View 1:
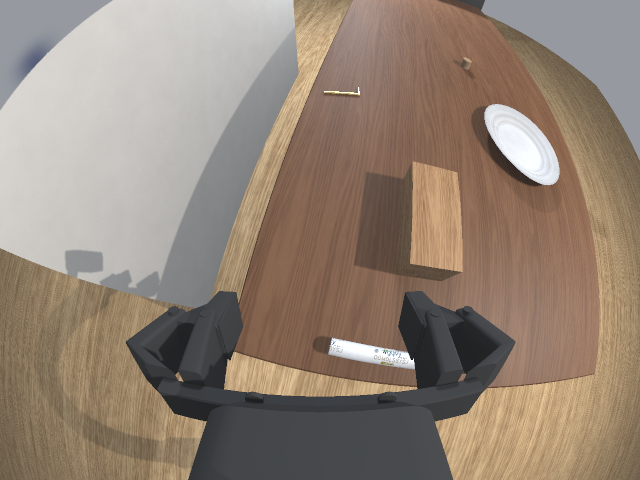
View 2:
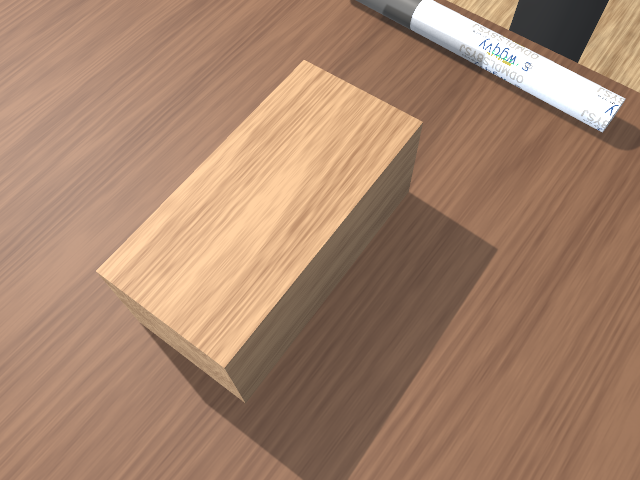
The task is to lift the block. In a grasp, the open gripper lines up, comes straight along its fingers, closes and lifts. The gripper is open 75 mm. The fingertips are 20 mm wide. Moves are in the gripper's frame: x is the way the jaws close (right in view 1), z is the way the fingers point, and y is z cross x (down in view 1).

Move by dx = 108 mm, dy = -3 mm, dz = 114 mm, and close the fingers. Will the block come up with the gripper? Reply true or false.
true

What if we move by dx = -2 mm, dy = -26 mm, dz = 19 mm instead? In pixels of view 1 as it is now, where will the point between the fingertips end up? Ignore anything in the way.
[316, 243]

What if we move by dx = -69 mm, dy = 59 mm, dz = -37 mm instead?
[191, 428]

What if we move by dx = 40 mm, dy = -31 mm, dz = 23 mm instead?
[401, 230]

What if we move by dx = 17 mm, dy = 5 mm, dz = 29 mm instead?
[350, 287]
